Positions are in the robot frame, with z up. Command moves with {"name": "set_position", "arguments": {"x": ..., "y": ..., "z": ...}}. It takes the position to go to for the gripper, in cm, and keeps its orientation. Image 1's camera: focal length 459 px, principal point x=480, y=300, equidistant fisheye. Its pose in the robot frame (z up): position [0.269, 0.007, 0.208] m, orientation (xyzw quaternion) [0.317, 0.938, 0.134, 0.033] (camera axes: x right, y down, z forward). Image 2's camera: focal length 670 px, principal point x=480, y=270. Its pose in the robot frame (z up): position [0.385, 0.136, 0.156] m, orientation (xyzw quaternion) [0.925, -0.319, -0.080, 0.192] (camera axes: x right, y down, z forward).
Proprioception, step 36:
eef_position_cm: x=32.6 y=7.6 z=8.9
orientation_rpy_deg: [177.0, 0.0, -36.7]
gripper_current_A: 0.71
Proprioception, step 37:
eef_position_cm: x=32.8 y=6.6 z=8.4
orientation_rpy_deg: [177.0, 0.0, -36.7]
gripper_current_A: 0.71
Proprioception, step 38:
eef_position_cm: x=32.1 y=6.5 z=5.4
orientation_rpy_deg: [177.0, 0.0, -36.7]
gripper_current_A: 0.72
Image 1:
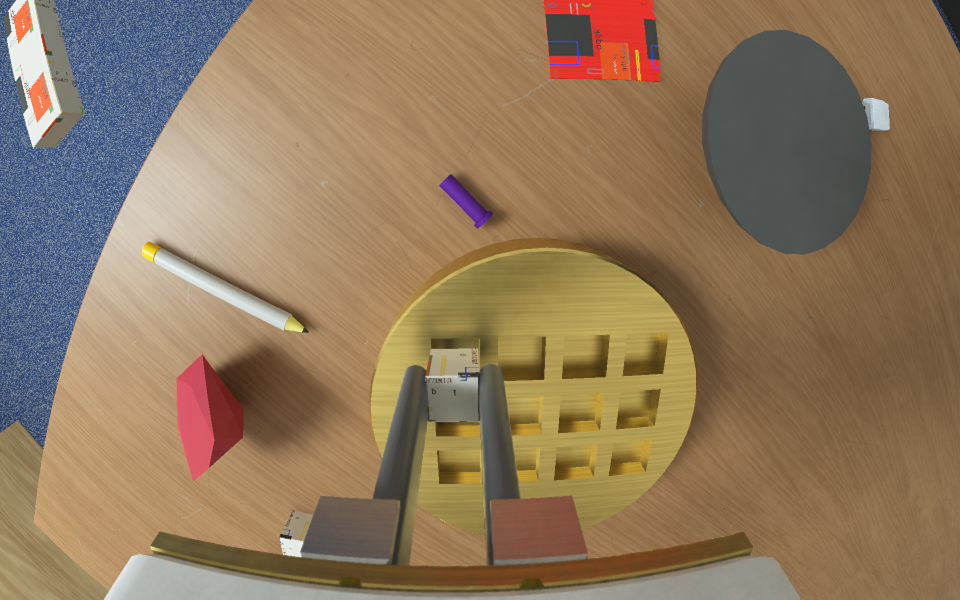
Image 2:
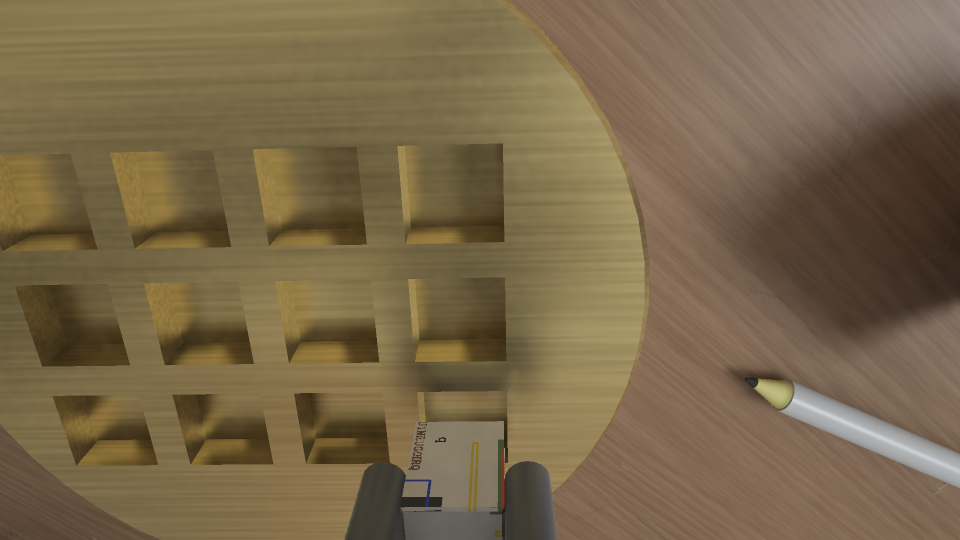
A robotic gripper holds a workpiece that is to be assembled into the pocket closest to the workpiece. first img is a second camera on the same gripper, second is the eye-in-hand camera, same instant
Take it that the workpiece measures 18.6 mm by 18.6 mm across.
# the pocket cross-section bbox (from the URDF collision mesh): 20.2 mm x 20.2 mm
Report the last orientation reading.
[177.0, 0.0, -36.7]
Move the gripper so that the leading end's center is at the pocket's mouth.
{"name": "set_position", "arguments": {"x": 32.1, "y": 6.5, "z": 4.5}}
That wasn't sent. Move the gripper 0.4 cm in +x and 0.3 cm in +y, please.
{"name": "set_position", "arguments": {"x": 32.5, "y": 6.8, "z": 5.4}}
